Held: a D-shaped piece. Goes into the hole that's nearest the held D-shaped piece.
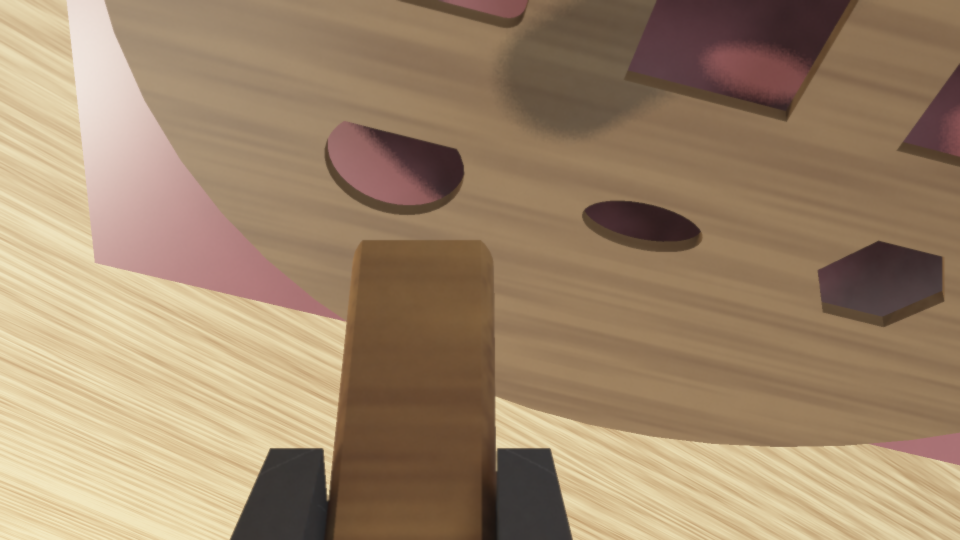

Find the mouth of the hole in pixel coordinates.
(394, 165)
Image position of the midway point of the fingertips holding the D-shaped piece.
(412, 521)
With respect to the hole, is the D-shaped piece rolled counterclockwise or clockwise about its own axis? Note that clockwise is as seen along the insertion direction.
Counterclockwise
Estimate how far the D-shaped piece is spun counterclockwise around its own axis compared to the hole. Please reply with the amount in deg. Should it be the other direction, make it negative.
12
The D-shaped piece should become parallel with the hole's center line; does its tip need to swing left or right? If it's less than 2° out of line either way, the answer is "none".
Right
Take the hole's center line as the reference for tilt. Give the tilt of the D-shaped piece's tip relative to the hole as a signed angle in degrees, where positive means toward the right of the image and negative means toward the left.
-7°
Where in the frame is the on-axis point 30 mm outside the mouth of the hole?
(354, 316)
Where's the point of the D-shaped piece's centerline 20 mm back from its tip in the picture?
(418, 379)
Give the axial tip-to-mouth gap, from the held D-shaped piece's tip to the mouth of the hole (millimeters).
19.8
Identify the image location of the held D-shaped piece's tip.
(423, 263)
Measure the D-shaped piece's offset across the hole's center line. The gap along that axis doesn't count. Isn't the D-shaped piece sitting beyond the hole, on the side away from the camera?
No
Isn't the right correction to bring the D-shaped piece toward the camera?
No
